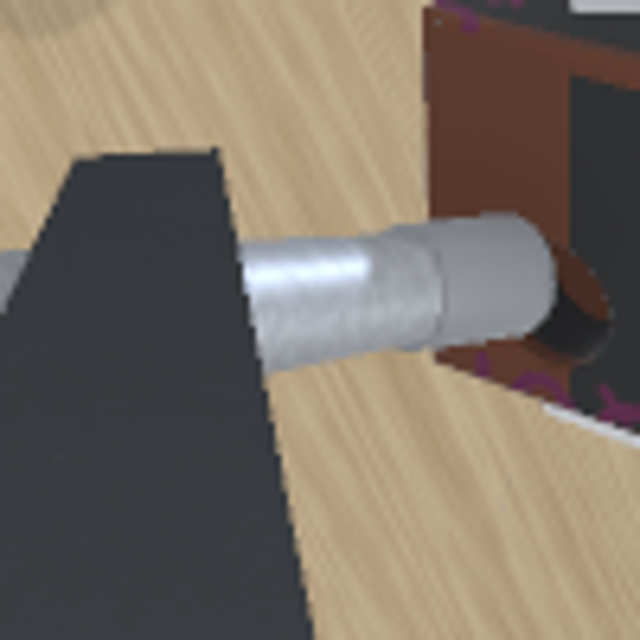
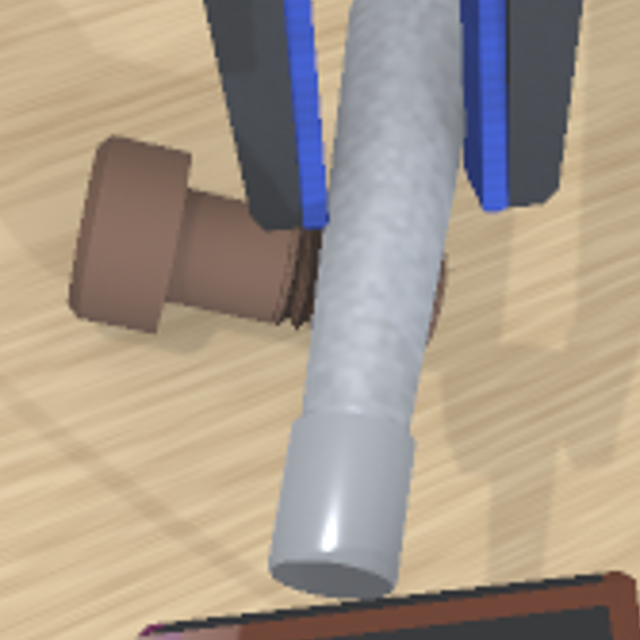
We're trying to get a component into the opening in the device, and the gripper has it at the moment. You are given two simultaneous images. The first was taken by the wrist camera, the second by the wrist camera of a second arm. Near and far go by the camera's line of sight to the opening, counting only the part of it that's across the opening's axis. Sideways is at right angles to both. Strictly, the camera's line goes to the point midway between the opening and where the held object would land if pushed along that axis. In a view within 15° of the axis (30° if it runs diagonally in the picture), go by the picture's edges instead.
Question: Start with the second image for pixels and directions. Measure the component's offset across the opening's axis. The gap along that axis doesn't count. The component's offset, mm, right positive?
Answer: 4 mm
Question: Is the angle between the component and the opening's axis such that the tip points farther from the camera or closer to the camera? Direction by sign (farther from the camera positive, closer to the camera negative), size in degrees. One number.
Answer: -13
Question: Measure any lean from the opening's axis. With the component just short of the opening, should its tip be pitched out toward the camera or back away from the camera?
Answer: Back away from the camera
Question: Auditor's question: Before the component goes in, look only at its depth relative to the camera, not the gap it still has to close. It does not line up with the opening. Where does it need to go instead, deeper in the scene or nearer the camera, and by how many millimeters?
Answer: Nearer the camera, 2 mm
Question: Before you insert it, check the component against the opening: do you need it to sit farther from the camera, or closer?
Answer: Closer
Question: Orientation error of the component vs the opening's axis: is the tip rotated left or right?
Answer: Left
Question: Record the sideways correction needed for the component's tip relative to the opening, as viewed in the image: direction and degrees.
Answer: Right, 15°
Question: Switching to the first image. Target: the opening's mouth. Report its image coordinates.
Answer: [547, 305]
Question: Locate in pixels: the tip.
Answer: [513, 274]
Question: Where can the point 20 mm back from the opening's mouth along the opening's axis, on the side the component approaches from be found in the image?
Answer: [406, 410]
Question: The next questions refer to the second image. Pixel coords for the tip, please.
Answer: [331, 581]
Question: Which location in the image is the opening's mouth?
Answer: [288, 615]
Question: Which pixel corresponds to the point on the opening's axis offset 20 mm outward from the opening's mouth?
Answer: [261, 361]
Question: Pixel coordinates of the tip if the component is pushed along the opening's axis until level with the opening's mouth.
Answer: [334, 611]
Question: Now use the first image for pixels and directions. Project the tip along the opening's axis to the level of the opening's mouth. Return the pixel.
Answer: [529, 263]
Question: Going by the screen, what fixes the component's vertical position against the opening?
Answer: Bring it lower
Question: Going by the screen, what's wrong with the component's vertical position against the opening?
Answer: It's high
